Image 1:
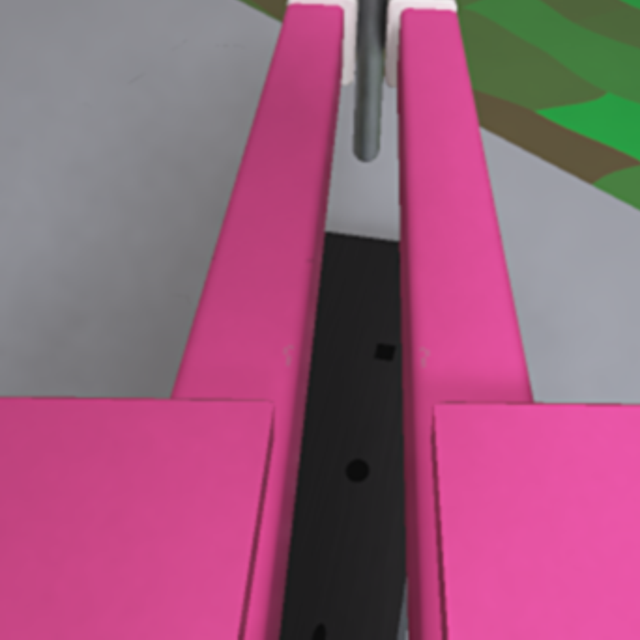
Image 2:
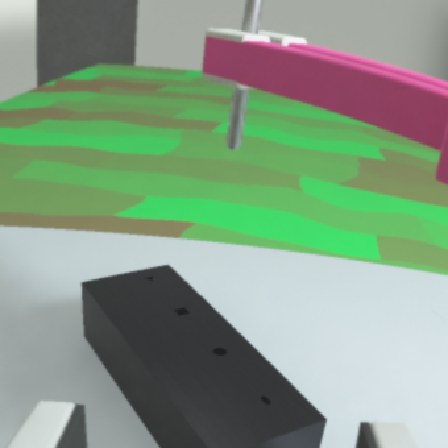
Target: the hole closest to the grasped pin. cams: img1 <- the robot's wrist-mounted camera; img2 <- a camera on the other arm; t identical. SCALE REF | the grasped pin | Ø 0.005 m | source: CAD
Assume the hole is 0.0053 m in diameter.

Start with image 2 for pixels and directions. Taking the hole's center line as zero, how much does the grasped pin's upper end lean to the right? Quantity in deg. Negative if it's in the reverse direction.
3
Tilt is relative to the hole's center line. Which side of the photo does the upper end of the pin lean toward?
The right.
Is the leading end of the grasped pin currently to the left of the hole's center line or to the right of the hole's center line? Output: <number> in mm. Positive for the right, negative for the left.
-3
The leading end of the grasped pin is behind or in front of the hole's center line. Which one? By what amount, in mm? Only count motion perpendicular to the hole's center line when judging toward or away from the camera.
behind, 3 mm
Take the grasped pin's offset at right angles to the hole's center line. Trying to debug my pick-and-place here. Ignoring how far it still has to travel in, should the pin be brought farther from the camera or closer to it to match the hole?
Closer
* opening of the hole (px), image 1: [357, 470]
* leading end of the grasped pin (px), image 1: [365, 159]
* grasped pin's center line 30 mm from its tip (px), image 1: [372, 17]
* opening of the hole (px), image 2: [220, 351]
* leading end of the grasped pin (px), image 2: [232, 149]
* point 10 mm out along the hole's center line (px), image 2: [222, 329]
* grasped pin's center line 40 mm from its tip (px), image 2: [250, 28]
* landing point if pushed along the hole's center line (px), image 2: [213, 346]
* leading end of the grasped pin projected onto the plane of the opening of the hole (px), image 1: [360, 452]
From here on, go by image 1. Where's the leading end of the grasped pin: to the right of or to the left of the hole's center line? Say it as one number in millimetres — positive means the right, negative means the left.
1
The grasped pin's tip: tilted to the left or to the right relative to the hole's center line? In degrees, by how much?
left, 1 degree
